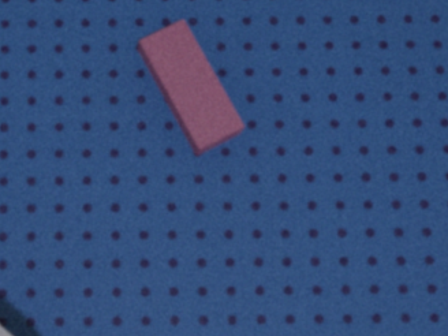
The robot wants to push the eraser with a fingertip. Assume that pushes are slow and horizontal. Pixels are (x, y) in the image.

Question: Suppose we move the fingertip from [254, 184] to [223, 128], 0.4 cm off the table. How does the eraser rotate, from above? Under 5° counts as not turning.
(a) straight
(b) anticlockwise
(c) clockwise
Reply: a
